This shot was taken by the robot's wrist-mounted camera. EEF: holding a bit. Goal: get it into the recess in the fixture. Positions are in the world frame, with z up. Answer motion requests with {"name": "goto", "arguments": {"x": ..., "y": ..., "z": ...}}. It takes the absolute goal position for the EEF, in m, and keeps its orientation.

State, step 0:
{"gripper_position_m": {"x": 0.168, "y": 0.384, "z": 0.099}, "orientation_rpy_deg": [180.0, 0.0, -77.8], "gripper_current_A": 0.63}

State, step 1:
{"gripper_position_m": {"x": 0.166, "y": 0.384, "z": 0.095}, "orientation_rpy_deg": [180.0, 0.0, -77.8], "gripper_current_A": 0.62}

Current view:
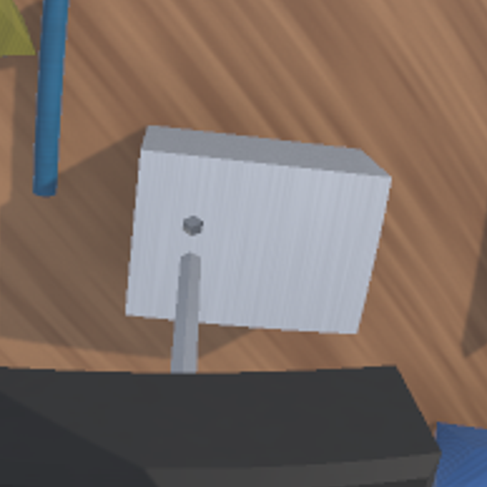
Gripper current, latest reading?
0.62 A

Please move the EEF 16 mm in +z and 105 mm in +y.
{"name": "goto", "arguments": {"x": 0.166, "y": 0.489, "z": 0.111}}

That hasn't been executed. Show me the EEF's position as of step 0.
{"x": 0.168, "y": 0.384, "z": 0.099}
